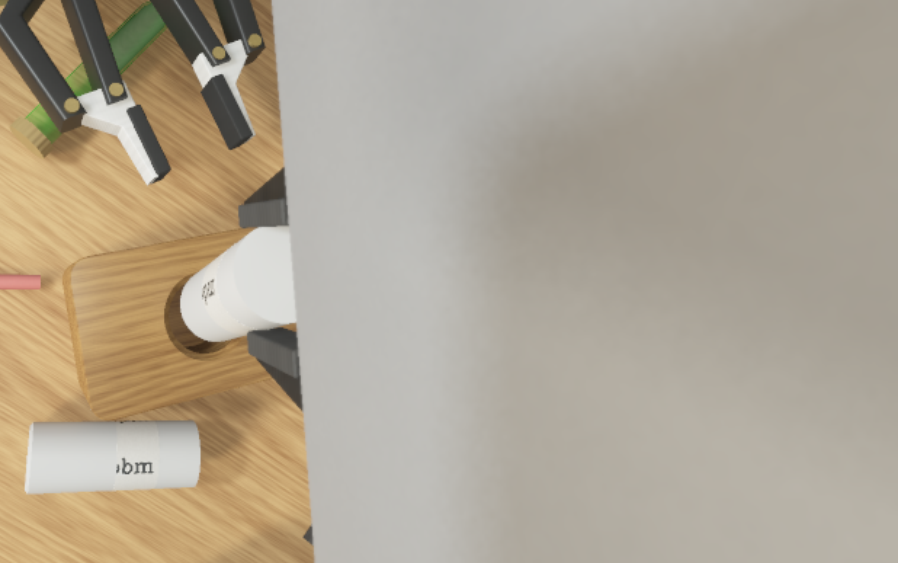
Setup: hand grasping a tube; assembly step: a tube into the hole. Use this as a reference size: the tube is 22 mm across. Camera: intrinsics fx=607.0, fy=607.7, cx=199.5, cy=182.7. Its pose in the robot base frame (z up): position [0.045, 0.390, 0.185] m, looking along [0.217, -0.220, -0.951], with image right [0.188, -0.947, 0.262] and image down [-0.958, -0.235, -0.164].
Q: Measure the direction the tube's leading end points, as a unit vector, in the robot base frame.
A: [-0.14, -0.05, -0.99]
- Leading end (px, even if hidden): (214, 305)

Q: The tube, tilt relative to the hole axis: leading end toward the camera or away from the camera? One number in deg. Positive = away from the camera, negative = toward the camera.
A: 3

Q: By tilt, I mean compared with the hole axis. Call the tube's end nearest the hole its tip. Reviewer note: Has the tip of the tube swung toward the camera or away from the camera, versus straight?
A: The tip has swung 3° away from the camera.
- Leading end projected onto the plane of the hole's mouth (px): (208, 304)
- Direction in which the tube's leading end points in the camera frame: [-0.23, 0.31, 0.92]

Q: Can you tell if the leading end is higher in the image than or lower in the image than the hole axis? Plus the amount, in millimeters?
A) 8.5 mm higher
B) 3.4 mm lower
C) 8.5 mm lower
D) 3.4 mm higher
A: D

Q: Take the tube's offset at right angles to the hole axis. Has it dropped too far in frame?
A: No
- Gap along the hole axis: 7.1 mm

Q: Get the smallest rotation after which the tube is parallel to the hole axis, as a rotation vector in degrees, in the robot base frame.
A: [3, -8, 0]

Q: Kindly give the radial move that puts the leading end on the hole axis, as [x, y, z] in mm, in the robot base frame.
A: [-3.4, -0.3, 0.0]
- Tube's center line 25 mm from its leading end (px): (238, 293)
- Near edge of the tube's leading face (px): (183, 301)
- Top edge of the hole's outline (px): (211, 277)
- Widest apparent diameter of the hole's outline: 77 px
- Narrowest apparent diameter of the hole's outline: 72 px

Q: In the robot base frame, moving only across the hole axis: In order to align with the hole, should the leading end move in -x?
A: Yes

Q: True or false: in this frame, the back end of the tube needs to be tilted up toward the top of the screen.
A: False

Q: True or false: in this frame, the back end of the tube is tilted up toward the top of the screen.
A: True
